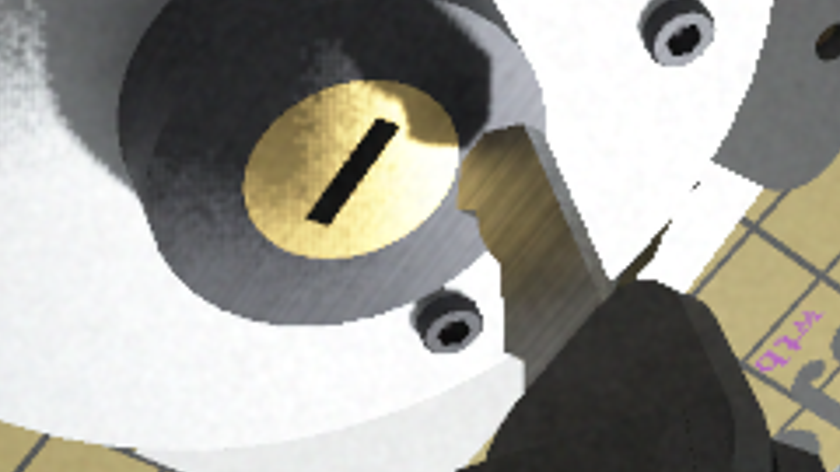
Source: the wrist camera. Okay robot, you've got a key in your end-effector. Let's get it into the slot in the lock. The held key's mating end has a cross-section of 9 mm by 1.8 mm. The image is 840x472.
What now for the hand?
Tilt the key's rear end 4° right and 6° to the far side, pivoting on its leading end. Move the key 8.5 mm left and 2.6 mm to the near side. Then push it straight in.
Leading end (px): x=483, y=152
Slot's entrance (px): x=352, y=172
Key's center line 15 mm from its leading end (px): x=540, y=290
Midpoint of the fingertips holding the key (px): x=635, y=462
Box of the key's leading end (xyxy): [461, 132, 505, 172]
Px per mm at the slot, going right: 14.9
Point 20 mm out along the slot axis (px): x=448, y=376
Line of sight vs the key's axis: 38°
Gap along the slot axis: 1.2 mm
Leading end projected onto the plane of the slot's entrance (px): x=477, y=140
